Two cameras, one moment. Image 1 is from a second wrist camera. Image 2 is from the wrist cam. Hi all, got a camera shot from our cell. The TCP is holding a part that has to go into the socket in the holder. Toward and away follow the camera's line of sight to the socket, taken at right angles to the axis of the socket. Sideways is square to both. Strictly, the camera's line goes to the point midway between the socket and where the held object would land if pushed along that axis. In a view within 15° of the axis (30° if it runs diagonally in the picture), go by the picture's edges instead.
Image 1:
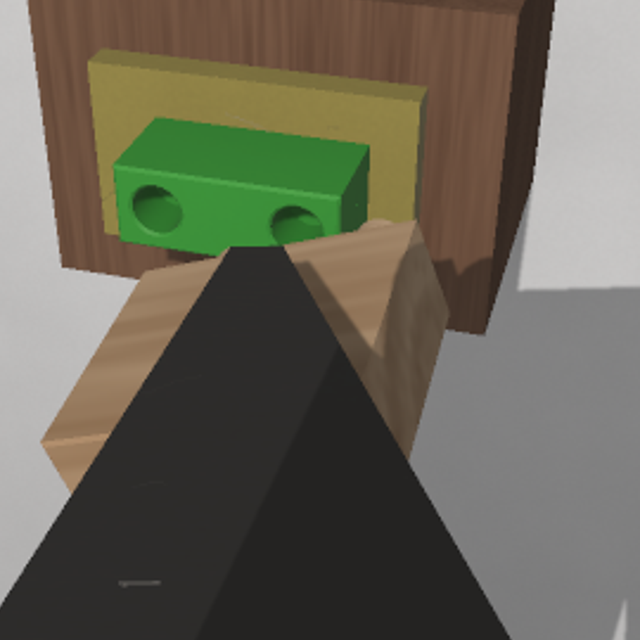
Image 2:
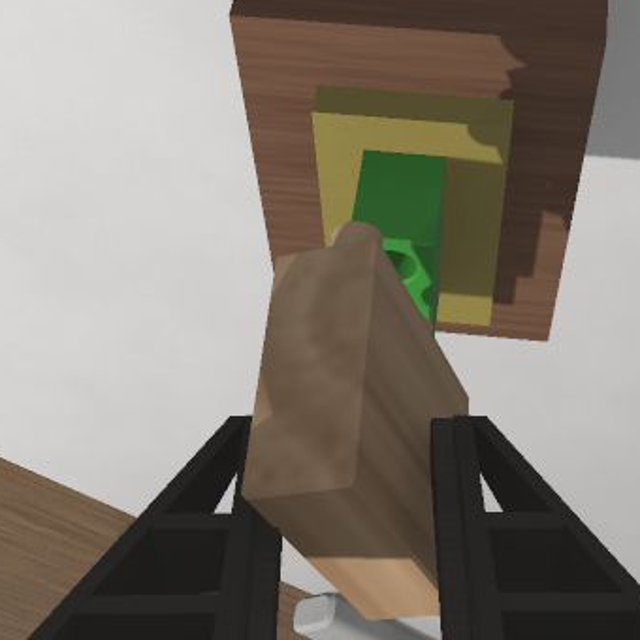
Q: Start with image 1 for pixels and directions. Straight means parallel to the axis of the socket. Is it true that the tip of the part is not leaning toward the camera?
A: No
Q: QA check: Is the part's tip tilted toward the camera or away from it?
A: The tip is tilted 2° toward the camera.
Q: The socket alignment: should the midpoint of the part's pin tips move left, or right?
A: Left
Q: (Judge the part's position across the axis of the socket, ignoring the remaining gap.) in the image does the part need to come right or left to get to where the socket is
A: left
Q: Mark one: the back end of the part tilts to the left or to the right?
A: right
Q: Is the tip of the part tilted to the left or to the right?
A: The tip is tilted to the left.
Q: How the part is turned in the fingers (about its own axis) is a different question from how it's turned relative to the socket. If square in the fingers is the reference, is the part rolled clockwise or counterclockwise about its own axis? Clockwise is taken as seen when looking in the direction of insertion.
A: Counterclockwise
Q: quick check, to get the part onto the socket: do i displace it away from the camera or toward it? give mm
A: away from the camera, 6 mm
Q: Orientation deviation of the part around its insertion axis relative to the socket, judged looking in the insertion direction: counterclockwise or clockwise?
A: counterclockwise
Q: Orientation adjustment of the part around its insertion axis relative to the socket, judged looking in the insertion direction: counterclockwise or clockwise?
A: clockwise
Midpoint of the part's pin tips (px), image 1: (311, 252)
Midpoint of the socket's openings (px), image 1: (224, 221)
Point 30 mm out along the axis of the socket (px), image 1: (124, 365)
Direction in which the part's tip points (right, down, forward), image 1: [0.25, -0.62, 0.75]
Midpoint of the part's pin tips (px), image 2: (385, 280)
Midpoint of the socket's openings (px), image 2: (392, 308)
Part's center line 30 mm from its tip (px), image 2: (365, 502)
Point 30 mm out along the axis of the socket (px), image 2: (363, 515)
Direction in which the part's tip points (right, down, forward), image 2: [0.06, -0.86, 0.50]
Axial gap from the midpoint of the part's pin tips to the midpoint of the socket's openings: 4 mm
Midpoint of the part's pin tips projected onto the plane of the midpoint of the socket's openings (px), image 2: (389, 252)
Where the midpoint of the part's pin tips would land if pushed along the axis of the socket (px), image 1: (321, 234)
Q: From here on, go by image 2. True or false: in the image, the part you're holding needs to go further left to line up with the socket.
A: False
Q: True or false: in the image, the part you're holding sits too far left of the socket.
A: True
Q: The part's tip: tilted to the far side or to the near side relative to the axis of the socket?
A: Far side
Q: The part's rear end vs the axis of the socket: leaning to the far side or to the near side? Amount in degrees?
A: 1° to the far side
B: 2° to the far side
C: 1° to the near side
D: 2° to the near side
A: D
